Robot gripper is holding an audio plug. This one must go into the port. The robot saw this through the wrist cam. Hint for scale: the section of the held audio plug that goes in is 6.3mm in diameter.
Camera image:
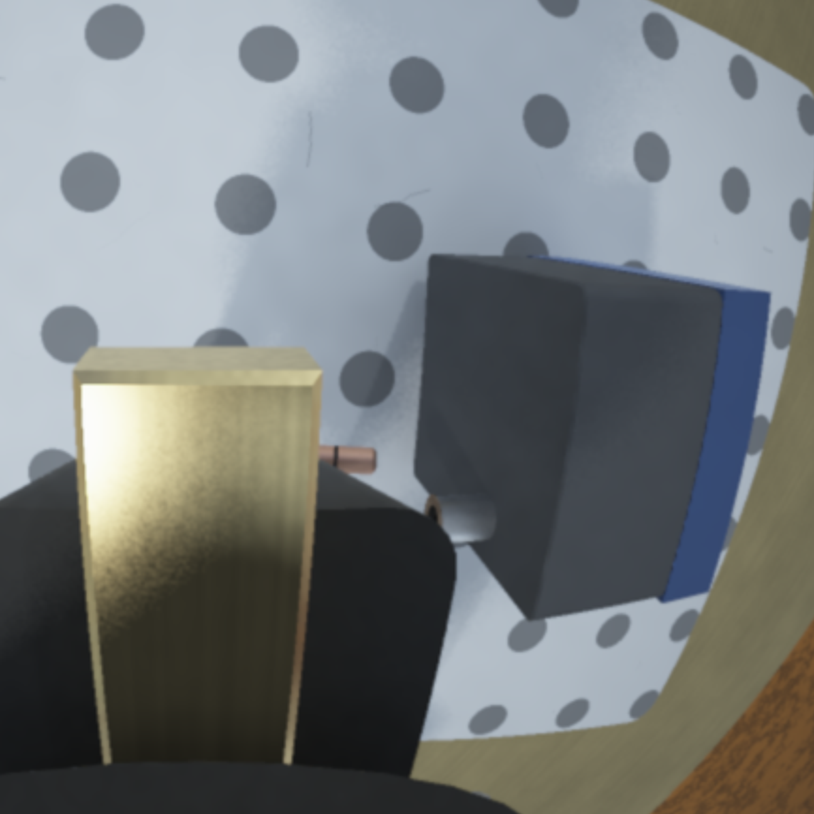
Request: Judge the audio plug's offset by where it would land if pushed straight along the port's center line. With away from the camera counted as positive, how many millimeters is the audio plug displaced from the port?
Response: 10.4 mm
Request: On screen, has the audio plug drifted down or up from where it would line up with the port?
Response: Up
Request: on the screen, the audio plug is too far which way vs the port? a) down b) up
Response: b
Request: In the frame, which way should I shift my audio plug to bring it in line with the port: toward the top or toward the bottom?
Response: bottom
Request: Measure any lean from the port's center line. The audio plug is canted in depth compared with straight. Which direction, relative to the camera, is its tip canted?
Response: Toward the camera
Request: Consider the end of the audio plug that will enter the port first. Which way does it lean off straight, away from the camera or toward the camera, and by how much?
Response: Toward the camera, 11.4°
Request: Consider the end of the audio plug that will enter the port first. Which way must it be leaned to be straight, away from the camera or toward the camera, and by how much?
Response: Away from the camera, 11.4°
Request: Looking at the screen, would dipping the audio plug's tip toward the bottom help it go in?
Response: No
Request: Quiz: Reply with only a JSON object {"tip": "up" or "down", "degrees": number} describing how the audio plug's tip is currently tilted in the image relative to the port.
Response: {"tip": "down", "degrees": 5.1}
